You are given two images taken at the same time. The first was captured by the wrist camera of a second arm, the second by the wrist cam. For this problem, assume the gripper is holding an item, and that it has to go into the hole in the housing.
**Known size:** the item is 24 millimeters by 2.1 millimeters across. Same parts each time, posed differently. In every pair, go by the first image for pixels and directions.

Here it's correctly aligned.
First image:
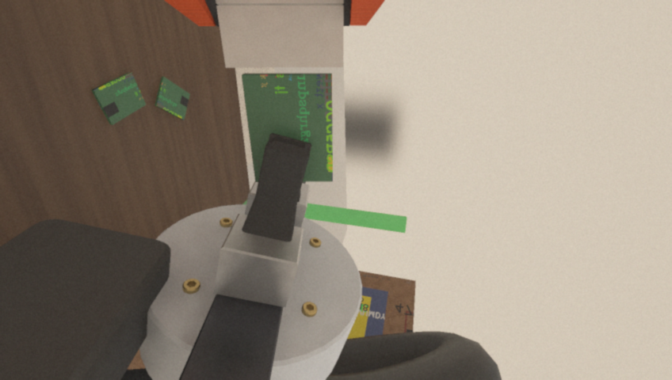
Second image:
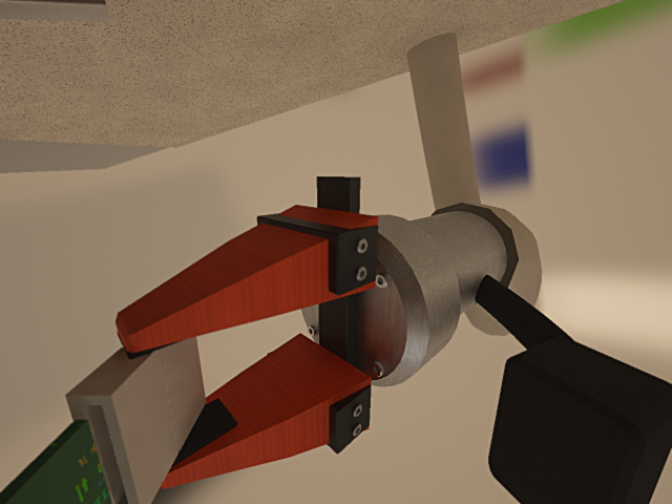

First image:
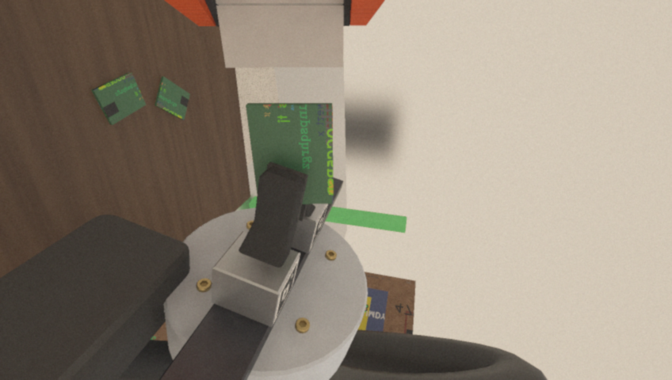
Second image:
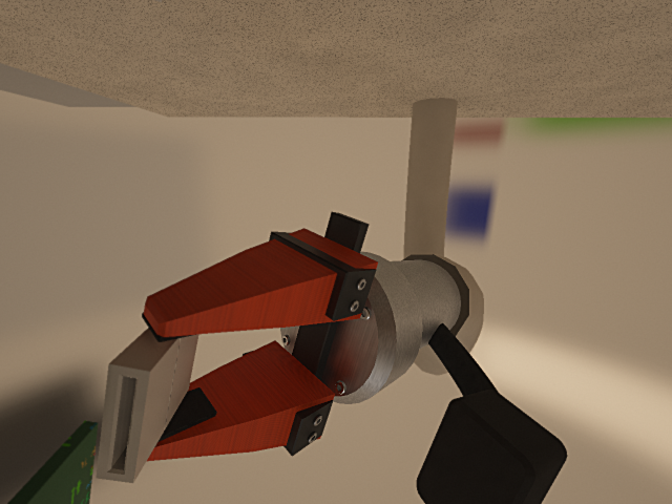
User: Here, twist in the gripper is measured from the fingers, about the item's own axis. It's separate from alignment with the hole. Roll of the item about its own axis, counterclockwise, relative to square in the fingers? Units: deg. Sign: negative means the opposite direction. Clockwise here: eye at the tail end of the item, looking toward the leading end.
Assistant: -15.7
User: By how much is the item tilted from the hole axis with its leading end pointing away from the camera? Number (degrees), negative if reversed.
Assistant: 0.0
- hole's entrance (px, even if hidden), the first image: (286, 65)
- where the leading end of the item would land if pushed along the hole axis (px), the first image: (286, 65)
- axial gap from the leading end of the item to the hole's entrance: 10 mm

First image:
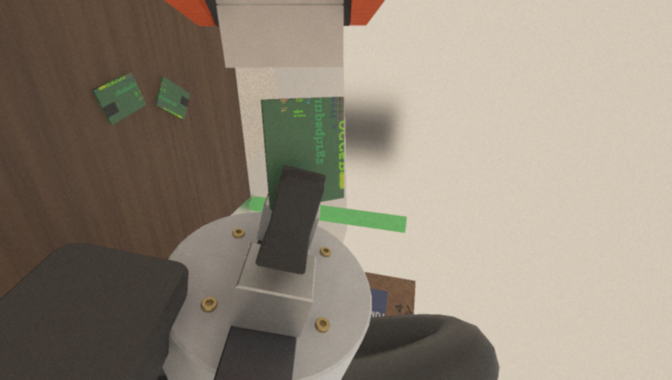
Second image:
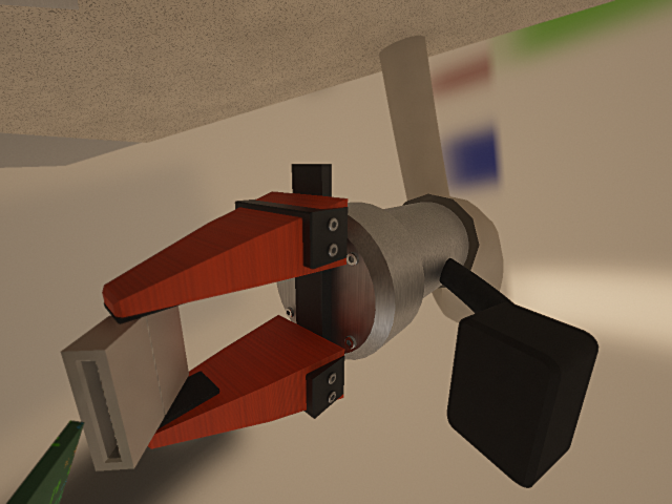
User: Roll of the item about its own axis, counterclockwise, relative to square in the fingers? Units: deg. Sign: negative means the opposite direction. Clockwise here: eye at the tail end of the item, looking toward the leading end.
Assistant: -24.0
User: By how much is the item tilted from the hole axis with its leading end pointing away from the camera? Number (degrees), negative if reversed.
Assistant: 7.9
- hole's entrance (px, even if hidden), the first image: (286, 65)
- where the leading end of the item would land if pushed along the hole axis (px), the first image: (302, 64)
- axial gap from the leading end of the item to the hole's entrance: 9 mm

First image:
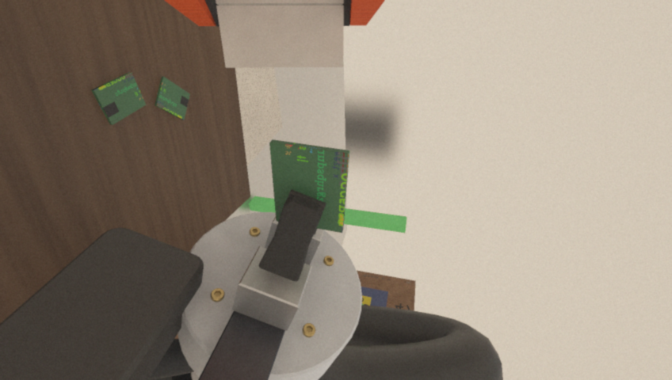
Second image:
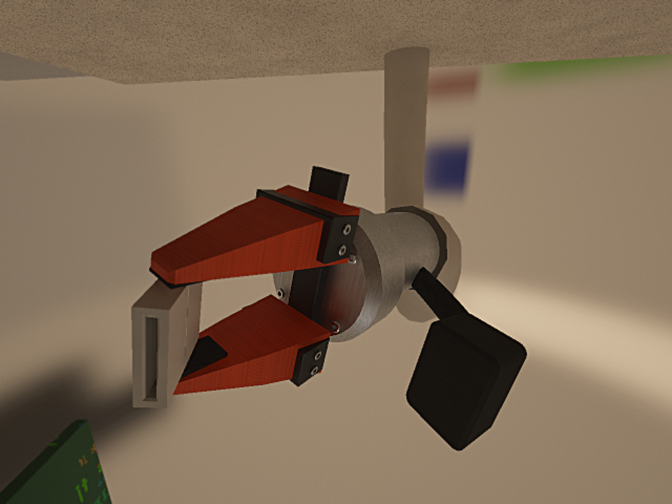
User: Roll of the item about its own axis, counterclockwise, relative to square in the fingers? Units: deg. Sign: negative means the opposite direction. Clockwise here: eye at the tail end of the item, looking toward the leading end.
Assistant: 0.0
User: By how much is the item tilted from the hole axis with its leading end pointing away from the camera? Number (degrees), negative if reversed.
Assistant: -9.3
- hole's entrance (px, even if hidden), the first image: (286, 65)
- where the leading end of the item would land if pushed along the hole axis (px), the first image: (305, 65)
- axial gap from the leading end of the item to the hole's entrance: 22 mm

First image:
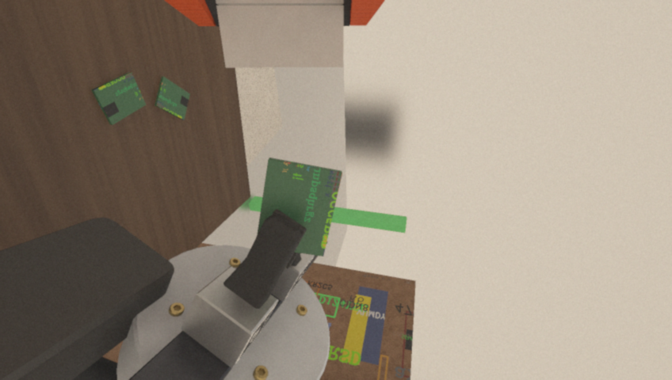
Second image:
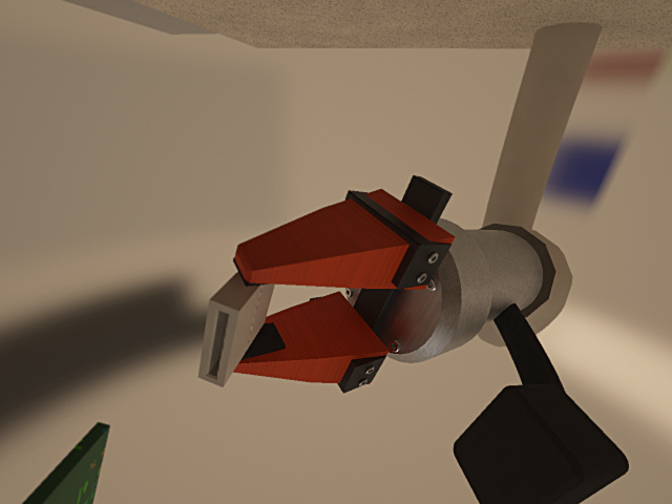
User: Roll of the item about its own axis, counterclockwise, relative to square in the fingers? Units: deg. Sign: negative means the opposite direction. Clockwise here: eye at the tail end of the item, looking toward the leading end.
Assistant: -21.3
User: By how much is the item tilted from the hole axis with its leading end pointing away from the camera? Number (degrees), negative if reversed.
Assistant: 6.2
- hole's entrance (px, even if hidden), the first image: (286, 65)
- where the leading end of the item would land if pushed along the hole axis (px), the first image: (301, 63)
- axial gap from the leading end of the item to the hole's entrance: 31 mm
